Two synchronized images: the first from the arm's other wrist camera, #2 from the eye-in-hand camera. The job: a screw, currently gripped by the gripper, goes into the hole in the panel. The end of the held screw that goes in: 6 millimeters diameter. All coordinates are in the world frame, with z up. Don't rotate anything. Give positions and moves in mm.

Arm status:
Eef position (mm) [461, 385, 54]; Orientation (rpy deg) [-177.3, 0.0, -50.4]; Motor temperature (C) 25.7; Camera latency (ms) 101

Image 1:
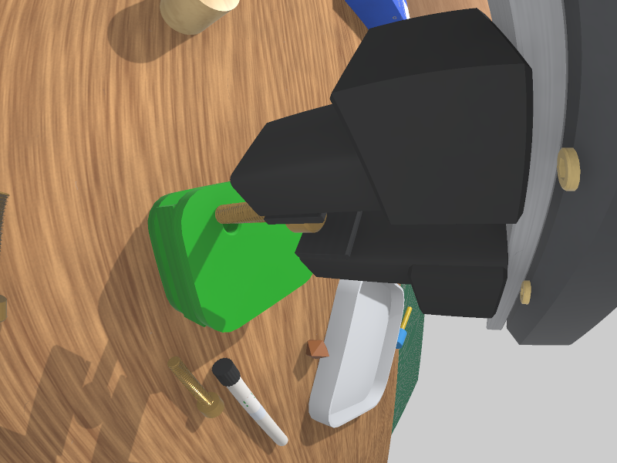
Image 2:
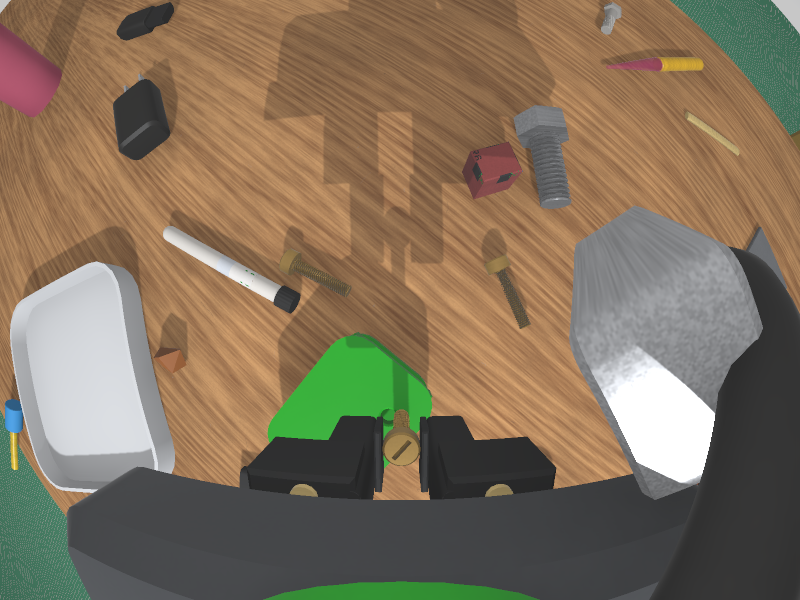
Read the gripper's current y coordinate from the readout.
385
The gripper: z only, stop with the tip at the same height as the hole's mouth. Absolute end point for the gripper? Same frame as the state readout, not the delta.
[461, 385, 54]
